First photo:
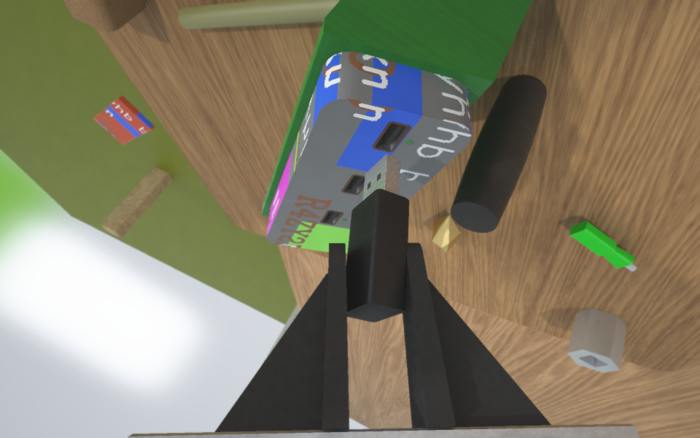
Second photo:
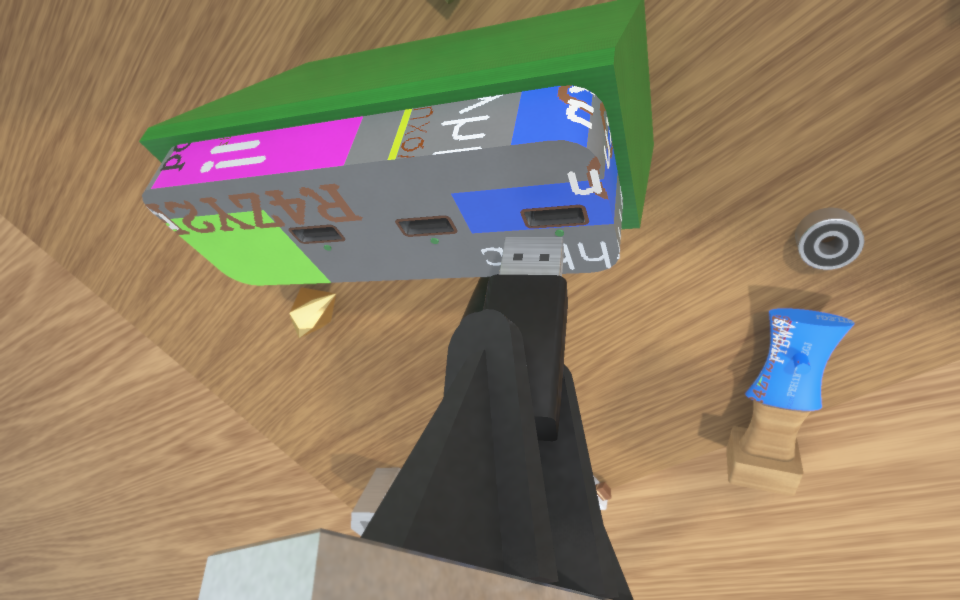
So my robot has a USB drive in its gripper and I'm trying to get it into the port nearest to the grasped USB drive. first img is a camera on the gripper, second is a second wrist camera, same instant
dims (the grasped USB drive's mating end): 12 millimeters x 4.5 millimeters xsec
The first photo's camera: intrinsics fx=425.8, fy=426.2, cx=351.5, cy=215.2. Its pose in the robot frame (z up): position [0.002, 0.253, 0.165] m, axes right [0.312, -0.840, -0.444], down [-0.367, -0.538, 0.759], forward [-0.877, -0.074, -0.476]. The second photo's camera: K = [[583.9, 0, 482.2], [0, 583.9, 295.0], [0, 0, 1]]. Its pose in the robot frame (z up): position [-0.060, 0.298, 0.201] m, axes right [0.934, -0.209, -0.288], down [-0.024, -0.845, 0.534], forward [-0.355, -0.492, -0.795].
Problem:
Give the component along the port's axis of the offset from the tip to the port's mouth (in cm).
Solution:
0.8 cm

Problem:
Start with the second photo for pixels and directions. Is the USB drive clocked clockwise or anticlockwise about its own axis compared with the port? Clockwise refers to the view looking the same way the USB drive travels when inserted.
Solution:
Clockwise

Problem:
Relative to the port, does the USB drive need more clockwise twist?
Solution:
No.

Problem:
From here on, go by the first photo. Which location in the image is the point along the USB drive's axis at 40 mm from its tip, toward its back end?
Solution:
(372, 309)

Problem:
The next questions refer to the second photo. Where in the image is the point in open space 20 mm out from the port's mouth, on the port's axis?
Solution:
(543, 295)

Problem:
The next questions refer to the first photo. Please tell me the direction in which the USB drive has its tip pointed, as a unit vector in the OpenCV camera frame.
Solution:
[0.09, -0.88, 0.46]

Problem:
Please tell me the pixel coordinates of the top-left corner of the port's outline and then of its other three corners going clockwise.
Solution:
(391, 123), (408, 127), (390, 150), (374, 147)

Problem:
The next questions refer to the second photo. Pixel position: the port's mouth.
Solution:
(554, 216)

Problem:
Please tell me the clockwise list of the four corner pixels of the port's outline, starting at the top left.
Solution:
(523, 211), (581, 207), (585, 222), (529, 226)

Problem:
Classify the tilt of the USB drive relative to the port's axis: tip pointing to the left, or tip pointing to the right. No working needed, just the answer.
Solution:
Left

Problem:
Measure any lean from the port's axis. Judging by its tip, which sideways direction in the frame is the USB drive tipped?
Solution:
Left

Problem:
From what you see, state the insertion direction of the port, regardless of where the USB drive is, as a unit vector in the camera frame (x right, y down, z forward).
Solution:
[0.17, -0.84, 0.51]

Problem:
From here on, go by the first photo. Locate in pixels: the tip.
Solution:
(382, 166)

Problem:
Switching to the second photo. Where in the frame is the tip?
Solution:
(534, 243)

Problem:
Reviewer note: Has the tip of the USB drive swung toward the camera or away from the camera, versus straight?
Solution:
The tip has swung 4.8° away from the camera.

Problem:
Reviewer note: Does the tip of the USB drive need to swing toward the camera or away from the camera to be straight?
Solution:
The tip needs to swing 4.8° toward the camera.

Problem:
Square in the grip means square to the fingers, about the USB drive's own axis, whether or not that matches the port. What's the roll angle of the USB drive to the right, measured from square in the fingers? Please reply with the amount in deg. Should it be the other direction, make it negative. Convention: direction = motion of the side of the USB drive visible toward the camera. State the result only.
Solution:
24.9

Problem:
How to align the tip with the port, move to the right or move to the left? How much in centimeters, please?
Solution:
Right, 0.3 cm

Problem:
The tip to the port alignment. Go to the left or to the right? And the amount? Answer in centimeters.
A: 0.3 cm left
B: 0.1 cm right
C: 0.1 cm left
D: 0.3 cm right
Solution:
D

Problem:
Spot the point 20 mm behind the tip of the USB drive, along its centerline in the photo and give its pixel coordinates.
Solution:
(525, 323)

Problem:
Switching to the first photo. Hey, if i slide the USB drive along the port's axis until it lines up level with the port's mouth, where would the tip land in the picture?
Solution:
(382, 142)

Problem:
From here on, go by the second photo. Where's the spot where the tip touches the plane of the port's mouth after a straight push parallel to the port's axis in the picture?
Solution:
(539, 214)

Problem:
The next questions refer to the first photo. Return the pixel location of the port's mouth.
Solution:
(390, 137)

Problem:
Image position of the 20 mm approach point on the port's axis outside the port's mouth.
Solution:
(390, 202)

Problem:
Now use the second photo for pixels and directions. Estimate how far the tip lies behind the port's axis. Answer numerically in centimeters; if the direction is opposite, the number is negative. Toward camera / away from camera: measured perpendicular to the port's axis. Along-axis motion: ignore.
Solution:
0.0

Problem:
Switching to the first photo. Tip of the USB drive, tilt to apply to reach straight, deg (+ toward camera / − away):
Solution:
4.3°

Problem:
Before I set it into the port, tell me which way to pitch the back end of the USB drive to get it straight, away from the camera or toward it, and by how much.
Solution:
Away from the camera by 4.3°

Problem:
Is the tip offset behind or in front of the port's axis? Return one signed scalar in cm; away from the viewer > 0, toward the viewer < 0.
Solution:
0.2

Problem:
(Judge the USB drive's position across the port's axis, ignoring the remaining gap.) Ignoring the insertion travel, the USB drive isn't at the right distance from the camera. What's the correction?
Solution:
Bring it closer to the camera.
